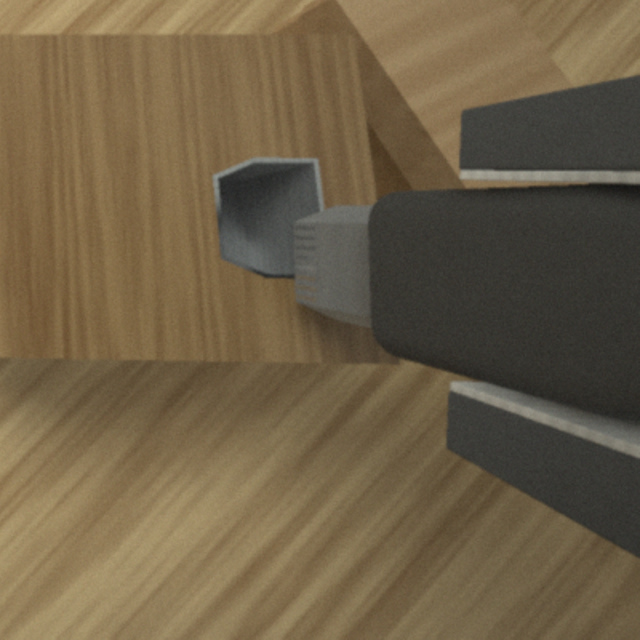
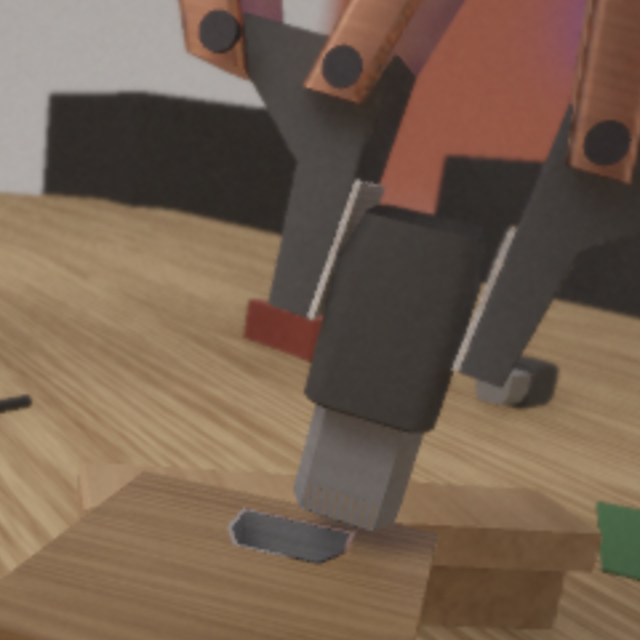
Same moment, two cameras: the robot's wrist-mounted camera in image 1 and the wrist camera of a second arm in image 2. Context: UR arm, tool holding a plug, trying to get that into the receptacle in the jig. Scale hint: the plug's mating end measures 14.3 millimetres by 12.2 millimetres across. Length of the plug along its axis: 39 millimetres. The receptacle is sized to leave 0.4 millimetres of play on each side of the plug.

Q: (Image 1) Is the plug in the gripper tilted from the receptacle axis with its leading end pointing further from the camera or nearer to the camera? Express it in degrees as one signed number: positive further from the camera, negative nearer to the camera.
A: 5

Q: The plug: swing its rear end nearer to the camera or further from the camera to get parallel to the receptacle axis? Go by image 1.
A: Further

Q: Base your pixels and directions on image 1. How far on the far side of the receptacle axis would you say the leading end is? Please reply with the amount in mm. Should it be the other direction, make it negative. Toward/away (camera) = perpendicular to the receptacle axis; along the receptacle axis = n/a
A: 4.9

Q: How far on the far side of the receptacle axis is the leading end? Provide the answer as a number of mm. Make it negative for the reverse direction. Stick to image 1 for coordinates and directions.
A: 4.9

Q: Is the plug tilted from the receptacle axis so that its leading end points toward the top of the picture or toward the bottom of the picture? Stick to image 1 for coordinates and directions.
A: Up

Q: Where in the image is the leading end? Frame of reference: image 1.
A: (346, 262)

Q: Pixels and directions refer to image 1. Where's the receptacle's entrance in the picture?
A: (270, 217)

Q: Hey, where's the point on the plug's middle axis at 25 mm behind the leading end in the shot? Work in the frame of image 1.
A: (576, 288)

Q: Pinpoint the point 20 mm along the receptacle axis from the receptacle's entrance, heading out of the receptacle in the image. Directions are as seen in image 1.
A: (410, 197)

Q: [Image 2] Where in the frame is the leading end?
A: (344, 504)

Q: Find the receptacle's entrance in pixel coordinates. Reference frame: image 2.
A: (287, 536)

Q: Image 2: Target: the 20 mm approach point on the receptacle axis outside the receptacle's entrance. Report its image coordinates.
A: (309, 393)

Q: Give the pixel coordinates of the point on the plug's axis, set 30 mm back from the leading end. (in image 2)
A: (405, 292)

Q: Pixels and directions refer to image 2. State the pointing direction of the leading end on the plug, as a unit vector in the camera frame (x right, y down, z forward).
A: [-0.18, 0.90, 0.39]

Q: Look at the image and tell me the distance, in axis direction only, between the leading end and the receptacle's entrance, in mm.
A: 4.3 mm

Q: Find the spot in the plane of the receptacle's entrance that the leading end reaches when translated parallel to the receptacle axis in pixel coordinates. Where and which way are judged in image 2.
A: (339, 533)

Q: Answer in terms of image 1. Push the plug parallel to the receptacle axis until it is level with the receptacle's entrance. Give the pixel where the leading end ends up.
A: (318, 263)
